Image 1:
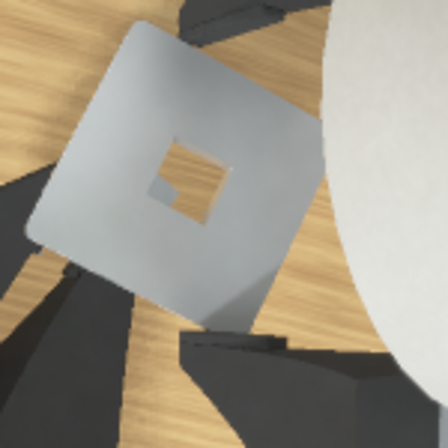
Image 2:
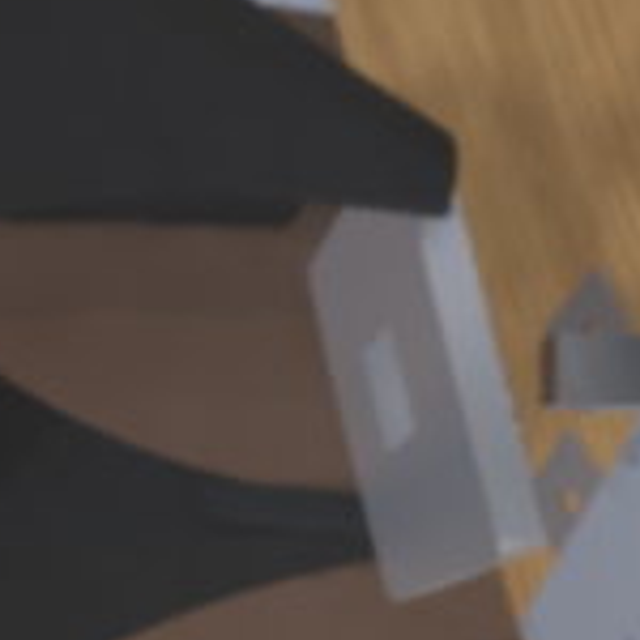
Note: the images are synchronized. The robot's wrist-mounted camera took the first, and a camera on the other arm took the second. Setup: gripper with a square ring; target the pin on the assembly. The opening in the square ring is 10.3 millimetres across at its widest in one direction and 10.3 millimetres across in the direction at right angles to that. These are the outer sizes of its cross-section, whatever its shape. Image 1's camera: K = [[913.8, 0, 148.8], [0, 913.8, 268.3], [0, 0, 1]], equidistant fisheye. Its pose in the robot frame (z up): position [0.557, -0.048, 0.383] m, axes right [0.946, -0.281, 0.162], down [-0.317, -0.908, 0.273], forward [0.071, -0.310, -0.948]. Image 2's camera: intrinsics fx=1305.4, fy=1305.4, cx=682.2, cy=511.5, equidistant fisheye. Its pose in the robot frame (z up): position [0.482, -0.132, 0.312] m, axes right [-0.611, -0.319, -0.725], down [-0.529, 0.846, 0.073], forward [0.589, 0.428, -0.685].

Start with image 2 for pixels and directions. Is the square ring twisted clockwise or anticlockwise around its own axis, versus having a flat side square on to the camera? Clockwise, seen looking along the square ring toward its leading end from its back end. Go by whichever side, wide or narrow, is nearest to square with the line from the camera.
Anticlockwise
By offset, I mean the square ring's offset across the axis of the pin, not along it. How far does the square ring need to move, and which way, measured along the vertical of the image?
1.4 mm toward the top
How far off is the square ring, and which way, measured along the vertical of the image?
1.4 mm toward the bottom
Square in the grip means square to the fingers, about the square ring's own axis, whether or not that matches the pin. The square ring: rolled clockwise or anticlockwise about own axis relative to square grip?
Clockwise
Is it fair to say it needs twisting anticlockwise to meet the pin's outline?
No
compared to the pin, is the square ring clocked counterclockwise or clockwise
counterclockwise
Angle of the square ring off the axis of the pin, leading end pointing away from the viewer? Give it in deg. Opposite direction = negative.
10
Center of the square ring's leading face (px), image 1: (183, 183)
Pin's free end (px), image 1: (154, 196)
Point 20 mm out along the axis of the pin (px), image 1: (216, 186)
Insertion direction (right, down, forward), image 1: [-0.46, 0.01, 0.89]
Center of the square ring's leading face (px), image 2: (430, 382)
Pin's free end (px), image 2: (548, 371)
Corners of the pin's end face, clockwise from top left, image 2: (539, 340), (557, 331), (556, 403), (539, 409)
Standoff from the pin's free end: 11.6 mm
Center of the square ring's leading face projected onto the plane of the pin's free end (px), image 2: (547, 385)
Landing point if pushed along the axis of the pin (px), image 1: (149, 189)
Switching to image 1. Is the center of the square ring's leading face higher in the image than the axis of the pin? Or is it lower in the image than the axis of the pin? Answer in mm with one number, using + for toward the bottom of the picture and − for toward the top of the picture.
-1.2
